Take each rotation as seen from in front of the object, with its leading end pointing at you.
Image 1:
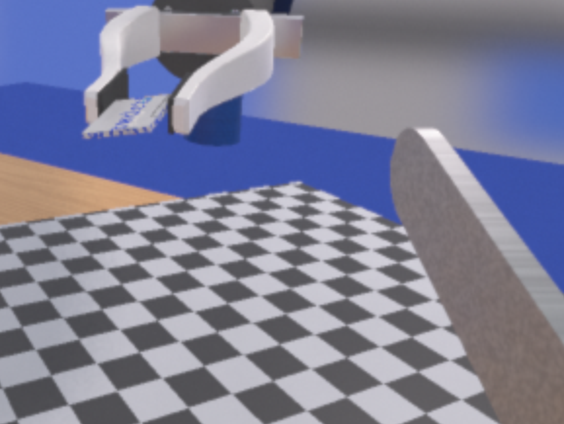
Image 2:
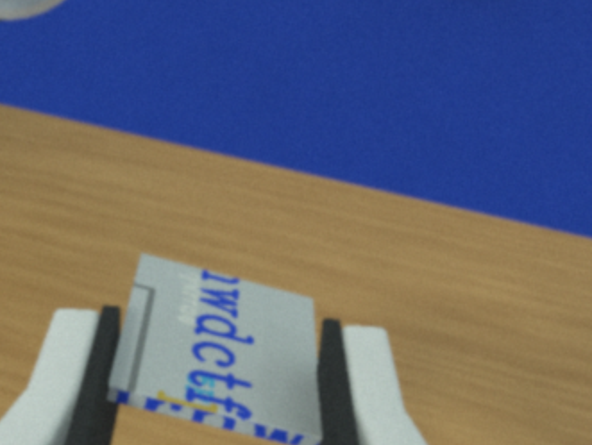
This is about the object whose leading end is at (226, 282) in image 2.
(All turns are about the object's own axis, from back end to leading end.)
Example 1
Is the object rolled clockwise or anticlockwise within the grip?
Anticlockwise
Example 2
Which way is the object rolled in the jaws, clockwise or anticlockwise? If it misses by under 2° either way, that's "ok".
Anticlockwise
